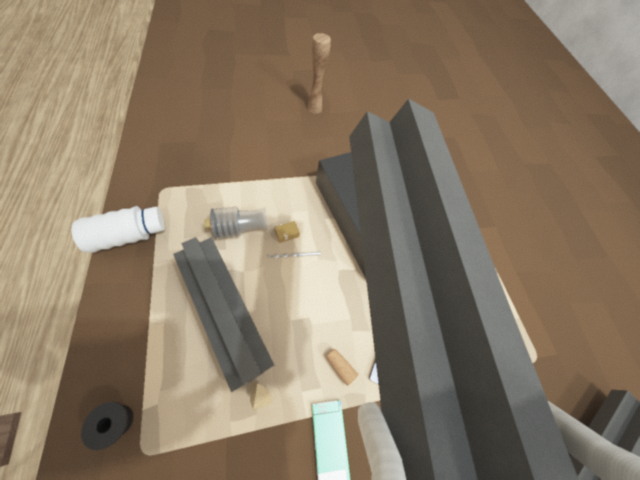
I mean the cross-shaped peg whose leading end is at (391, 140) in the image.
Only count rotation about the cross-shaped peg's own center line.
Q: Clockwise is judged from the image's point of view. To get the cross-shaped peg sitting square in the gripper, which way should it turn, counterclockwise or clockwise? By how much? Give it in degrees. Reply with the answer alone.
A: 25.5 deg counterclockwise
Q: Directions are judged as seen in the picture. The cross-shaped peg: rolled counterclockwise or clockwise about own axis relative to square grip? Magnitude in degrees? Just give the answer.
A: 25.5 deg clockwise
